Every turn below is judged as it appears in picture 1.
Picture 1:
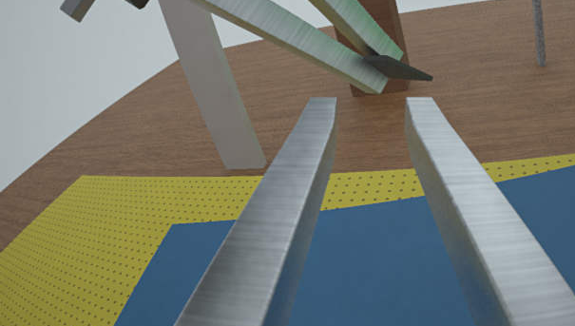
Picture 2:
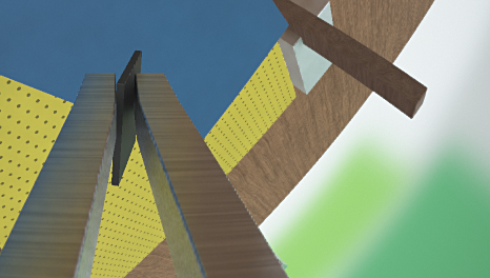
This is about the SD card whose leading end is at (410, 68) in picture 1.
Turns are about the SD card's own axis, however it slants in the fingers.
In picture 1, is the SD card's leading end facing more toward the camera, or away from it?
Toward

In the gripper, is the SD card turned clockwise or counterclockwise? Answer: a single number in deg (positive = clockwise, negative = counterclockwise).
-14
